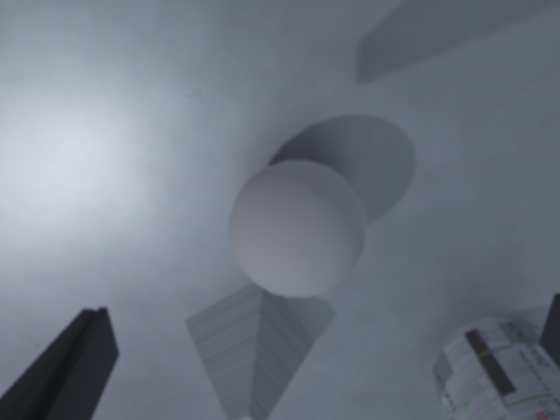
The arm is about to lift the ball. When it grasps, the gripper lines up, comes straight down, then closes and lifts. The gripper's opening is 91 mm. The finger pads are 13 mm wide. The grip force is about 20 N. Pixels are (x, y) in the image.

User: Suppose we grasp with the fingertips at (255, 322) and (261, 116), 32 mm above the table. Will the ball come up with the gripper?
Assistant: Yes.
